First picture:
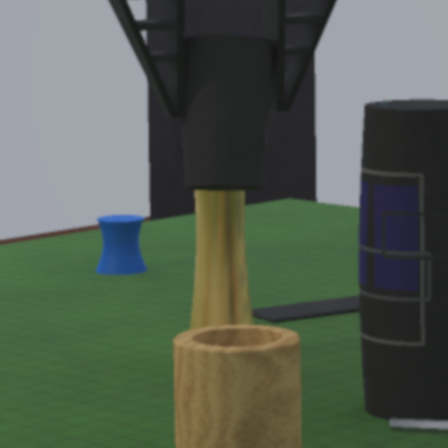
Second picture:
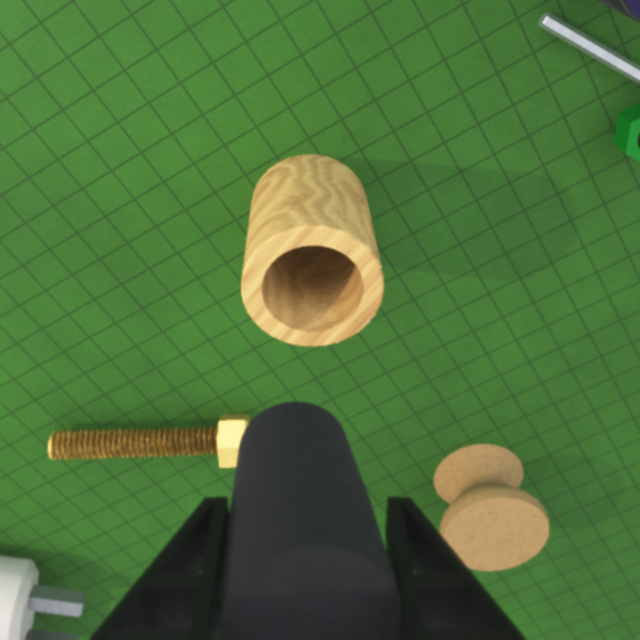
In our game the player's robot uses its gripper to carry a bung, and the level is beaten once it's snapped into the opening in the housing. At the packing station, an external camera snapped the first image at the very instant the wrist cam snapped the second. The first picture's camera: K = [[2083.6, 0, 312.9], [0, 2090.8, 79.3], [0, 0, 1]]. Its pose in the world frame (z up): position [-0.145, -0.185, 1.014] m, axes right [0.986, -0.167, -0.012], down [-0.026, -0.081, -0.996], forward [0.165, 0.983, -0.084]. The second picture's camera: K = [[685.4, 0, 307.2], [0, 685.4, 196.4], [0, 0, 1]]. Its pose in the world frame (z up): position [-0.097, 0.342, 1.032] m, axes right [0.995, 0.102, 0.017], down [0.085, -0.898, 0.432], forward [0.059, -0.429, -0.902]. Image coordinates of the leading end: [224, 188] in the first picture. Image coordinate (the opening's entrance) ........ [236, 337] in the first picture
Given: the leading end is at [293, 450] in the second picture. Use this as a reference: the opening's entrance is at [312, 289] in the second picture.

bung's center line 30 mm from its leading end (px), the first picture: [225, 50]
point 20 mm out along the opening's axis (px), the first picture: [235, 247]
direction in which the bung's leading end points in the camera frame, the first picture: [0.00, 0.99, -0.13]
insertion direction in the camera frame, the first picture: [0.01, 1.00, 0.08]
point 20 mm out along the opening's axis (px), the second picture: [315, 355]
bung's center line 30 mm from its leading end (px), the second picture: [310, 610]
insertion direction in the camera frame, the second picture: [-0.02, -0.43, 0.90]
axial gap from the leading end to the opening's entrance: 34.3 mm
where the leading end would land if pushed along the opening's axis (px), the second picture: [293, 319]
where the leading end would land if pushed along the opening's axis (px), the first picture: [227, 344]
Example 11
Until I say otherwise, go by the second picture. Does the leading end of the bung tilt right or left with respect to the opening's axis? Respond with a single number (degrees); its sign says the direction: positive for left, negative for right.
4
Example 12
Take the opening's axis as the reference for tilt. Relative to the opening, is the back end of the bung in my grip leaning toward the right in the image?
Yes
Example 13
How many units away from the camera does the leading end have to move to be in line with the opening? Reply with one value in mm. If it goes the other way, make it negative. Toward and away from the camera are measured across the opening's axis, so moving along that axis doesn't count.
-6.8
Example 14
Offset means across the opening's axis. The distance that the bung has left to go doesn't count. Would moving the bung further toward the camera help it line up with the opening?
Yes
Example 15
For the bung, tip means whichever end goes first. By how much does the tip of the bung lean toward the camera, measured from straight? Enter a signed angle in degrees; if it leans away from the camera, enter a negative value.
-11°
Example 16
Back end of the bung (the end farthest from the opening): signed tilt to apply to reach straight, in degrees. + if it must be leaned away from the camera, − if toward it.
11°
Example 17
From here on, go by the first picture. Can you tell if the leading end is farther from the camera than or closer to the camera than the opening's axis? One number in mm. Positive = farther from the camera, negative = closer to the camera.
-7.6
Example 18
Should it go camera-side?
No.
